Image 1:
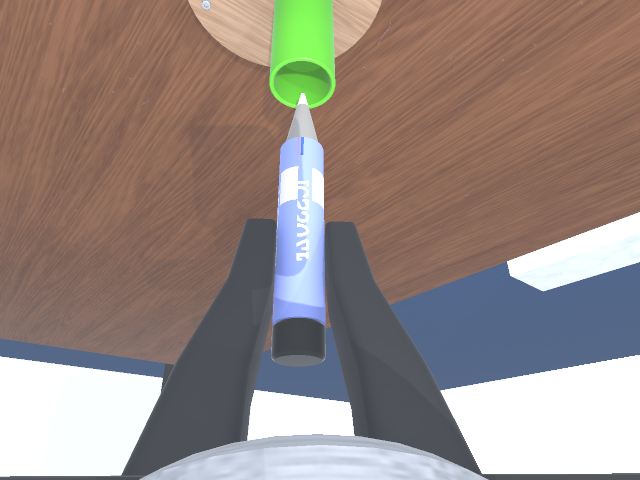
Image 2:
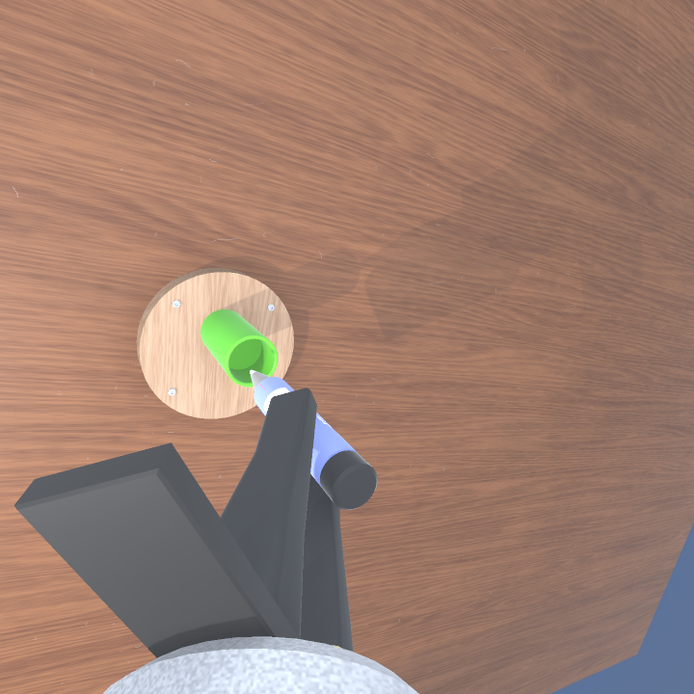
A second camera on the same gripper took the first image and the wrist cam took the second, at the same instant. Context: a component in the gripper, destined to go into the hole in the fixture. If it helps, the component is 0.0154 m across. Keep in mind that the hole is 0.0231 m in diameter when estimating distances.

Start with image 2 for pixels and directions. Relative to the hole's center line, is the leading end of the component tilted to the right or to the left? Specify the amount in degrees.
0°
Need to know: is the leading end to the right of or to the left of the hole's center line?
left
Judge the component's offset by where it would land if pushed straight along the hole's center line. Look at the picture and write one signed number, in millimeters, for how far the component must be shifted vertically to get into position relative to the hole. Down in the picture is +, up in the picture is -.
-1.1 mm
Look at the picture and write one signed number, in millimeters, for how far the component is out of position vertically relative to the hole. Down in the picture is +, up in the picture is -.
+1.1 mm
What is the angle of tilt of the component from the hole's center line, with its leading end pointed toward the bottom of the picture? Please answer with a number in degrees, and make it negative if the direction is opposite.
0
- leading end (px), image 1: [302, 94]
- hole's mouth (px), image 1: [302, 85]
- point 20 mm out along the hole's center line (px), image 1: [301, 122]
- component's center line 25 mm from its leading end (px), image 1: [302, 144]
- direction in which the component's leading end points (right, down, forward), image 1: [-0.01, -0.88, 0.48]
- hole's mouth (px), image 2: [252, 361]
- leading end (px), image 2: [251, 371]
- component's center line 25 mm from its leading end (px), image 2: [268, 390]
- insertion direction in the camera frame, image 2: [-0.47, -0.29, 0.83]
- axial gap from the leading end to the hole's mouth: 8.9 mm
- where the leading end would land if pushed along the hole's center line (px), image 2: [245, 365]
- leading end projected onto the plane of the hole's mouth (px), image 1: [303, 78]
